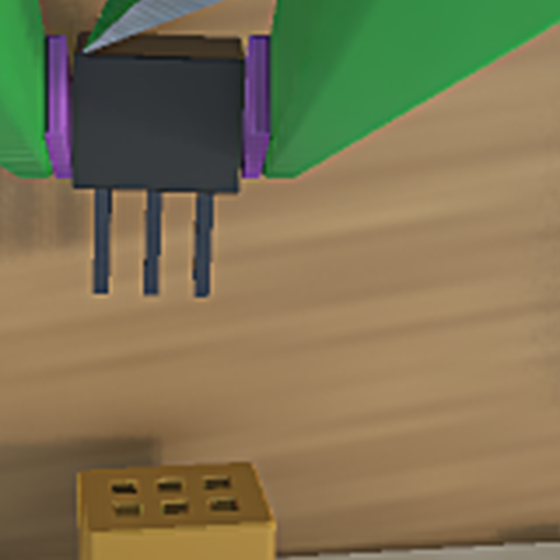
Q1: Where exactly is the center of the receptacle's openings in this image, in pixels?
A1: (173, 495)
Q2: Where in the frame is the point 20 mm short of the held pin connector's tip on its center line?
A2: (158, 90)
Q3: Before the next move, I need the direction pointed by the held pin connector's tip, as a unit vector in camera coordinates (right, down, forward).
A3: [-0.04, 0.92, 0.39]
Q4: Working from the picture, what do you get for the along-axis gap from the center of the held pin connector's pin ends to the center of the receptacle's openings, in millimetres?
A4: 24 mm
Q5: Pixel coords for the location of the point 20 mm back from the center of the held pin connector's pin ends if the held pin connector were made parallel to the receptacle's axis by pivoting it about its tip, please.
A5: (150, 91)
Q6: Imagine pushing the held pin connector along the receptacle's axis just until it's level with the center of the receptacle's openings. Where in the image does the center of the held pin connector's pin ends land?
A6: (151, 489)
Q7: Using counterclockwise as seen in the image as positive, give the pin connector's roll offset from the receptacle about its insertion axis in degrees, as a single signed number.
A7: -6.4
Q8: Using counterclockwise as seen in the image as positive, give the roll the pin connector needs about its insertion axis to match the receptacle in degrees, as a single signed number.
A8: 6.4
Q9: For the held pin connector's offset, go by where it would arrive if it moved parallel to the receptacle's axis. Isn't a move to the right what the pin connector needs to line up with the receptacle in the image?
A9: Yes
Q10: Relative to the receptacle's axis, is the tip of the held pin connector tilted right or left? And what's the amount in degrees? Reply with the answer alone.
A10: left, 2.1°
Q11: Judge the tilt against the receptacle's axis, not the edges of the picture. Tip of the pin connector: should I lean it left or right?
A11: Right.
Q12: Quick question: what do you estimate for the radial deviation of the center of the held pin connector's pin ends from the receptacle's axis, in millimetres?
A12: 3 mm
